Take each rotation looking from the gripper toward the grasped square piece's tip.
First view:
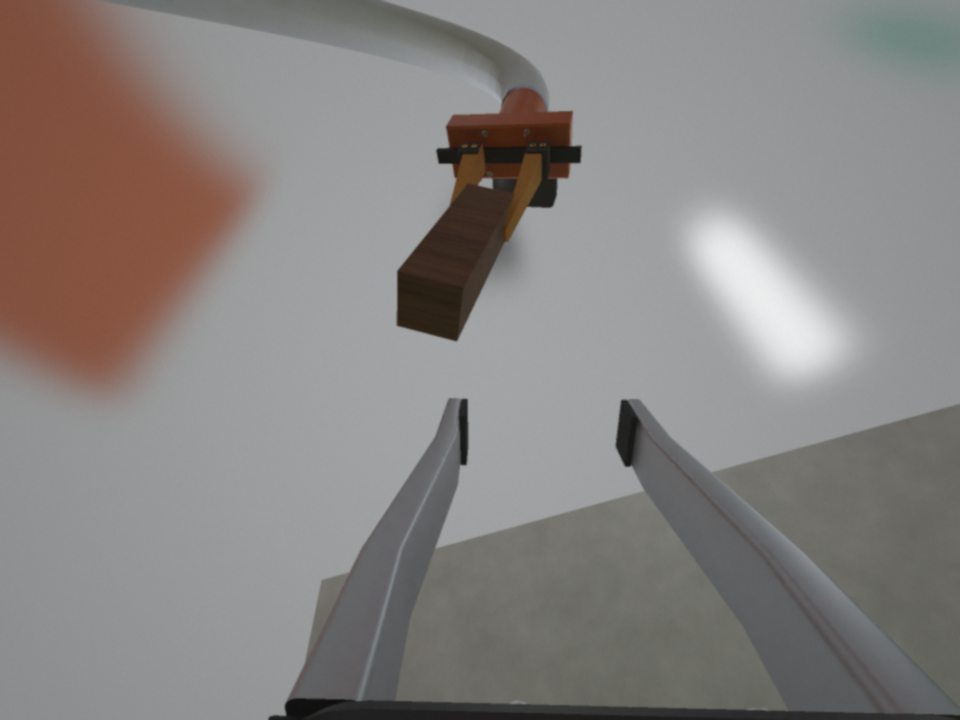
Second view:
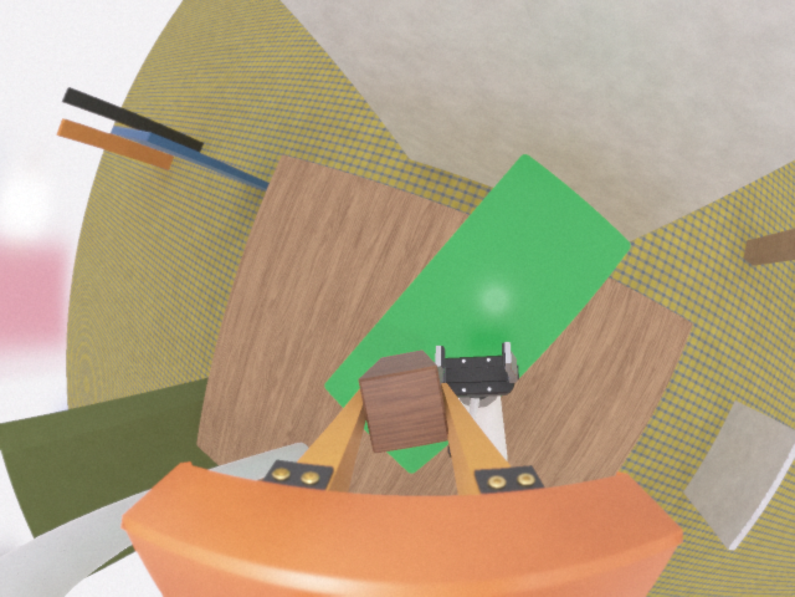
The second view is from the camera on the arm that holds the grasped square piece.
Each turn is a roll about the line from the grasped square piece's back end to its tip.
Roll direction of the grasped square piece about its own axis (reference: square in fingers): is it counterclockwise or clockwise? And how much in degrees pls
Counterclockwise, 12°
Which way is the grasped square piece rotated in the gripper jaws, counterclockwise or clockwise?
Counterclockwise
